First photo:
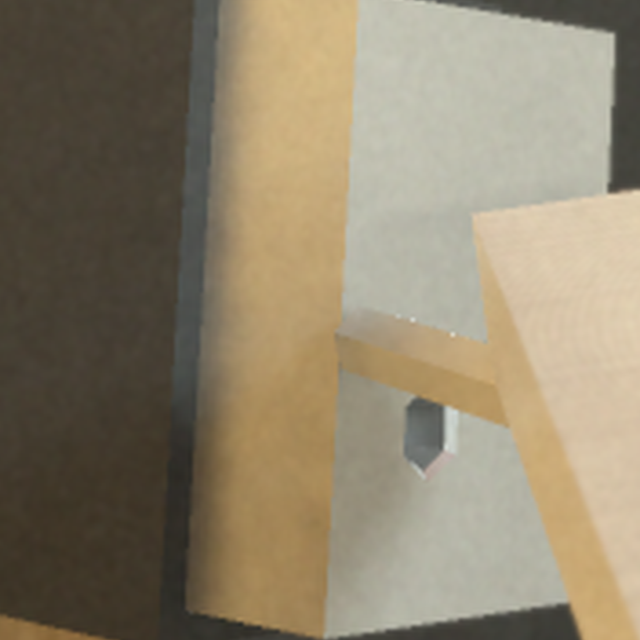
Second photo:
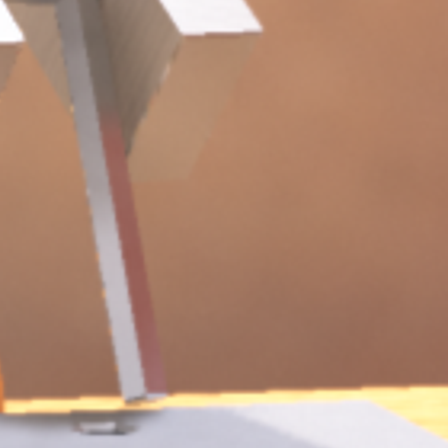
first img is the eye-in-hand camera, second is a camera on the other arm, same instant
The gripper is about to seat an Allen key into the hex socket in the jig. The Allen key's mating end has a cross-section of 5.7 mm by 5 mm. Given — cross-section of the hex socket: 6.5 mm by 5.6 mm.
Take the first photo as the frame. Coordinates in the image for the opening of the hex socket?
(431, 430)

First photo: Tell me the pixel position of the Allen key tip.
(362, 340)

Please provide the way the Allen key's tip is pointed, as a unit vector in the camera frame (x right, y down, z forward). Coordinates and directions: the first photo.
[-0.46, -0.07, 0.89]

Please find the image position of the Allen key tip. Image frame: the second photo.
(145, 401)

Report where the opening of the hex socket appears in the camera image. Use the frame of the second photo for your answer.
(105, 429)

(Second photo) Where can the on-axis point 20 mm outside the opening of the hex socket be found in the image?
(105, 244)

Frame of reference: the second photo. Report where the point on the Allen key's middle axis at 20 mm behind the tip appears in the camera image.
(115, 230)

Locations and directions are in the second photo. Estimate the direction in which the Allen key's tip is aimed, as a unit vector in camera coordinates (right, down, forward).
[0.16, 0.96, -0.23]

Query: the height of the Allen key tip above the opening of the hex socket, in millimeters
1.0

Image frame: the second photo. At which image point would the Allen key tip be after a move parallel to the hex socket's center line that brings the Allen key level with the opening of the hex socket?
(145, 410)

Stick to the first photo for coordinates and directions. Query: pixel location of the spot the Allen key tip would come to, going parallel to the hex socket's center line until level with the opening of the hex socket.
(352, 339)

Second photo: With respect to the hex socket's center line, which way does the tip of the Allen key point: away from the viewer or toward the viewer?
Toward

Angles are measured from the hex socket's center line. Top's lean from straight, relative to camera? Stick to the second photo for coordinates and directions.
19° away from the camera.

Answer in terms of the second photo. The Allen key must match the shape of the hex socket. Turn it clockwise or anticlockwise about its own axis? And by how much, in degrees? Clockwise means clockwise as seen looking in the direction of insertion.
19° clockwise

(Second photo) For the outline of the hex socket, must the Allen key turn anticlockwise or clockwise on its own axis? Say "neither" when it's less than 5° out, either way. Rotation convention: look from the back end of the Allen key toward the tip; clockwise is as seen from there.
Clockwise

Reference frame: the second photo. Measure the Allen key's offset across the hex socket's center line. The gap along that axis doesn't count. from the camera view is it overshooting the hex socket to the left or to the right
to the right

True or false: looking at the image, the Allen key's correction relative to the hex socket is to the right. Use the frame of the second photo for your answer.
False

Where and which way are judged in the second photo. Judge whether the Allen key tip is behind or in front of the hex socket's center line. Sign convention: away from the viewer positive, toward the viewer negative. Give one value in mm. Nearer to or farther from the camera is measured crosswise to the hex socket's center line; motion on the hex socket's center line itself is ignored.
12.1

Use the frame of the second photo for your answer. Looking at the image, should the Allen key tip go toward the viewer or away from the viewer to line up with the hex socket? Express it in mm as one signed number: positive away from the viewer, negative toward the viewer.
-12.1
